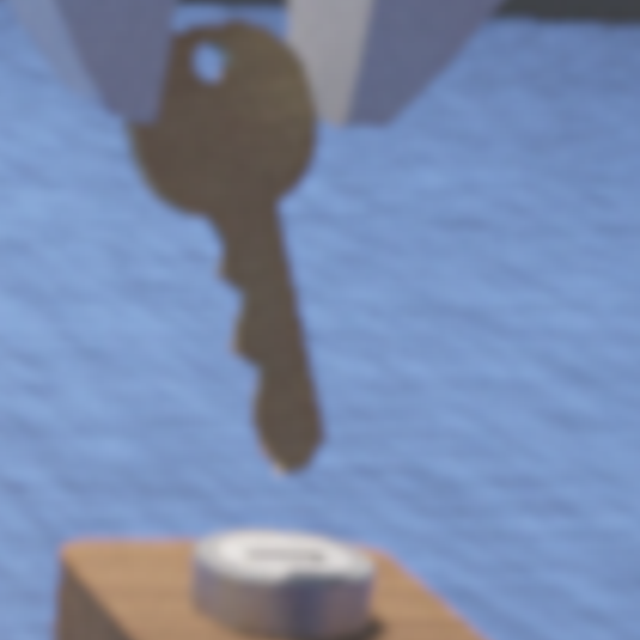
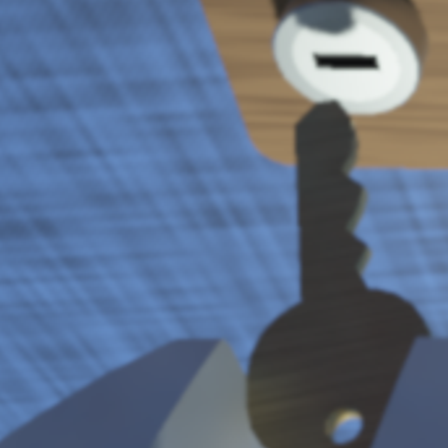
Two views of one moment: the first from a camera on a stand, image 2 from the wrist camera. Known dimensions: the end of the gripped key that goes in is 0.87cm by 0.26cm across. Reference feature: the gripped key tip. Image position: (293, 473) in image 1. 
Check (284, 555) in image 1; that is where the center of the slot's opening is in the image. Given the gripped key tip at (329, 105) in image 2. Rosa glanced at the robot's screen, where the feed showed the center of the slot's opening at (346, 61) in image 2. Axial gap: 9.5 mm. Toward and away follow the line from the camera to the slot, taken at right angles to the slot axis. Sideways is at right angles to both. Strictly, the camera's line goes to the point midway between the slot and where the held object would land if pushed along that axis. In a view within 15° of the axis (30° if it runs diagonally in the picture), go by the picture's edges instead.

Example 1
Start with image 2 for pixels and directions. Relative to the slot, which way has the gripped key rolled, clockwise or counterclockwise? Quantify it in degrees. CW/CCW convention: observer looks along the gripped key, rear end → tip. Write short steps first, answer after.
Across its tip, its midline runs from (319, 107) to (339, 103)
Matched to the slot, that would run from (319, 107) to (339, 104)
So it's rolled about 2° counterclockwise
=> Counterclockwise, 2°
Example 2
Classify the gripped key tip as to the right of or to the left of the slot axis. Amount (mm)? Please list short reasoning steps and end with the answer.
Tip at (329, 105), slot at (346, 61)
Gap along the axis ≈ 9.5 mm
Pushed straight in, it lands at (346, 62)
Its miss has a component of 0.2 px right
Scale that way ≈ 7.49 px/mm
Offset = 0.2 / 7.49 = 0.0 mm
=> 0.0 mm
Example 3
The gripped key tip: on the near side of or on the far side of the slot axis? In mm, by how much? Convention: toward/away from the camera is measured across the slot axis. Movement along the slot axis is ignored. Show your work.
Image 2: tip at (329, 105), slot at (346, 61)
Image 1: tip at (293, 473), slot at (284, 555)
Let g be the gap along the axis, d the offset away from image 2's camera, and s the offset to the right in image 2
s ≈ 0.0 mm
In image 2 it looks 6.4 mm out along the axis: 0.67 g + 0.74 d = 6.4
In image 1 it looks 9.1 mm out along the axis: 0.96 g + 0.26 d + 0.04 s = 9.1
Solving: g = 9.5 mm, d = 0.1 mm
=> Far side, 0.1 mm
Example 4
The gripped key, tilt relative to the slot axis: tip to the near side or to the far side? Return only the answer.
Near side
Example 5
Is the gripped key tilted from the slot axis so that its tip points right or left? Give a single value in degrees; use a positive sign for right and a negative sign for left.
-19
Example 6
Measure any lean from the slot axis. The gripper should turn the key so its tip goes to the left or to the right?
So the tip goes to the right.
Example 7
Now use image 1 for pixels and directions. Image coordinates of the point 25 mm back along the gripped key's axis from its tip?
(247, 251)
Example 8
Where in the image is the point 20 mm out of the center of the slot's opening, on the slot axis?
(303, 380)
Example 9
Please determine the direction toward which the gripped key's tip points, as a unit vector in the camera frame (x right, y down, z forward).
[0.20, 0.97, 0.10]
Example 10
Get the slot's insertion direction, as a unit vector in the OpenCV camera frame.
[-0.10, 0.96, 0.27]
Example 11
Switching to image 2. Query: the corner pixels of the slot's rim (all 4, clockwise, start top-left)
(311, 52), (377, 54), (381, 70), (316, 69)
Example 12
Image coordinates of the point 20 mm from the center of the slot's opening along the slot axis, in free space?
(307, 158)
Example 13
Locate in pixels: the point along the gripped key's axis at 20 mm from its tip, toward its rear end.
(336, 233)
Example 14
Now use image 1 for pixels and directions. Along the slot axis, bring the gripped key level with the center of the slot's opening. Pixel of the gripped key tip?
(284, 555)
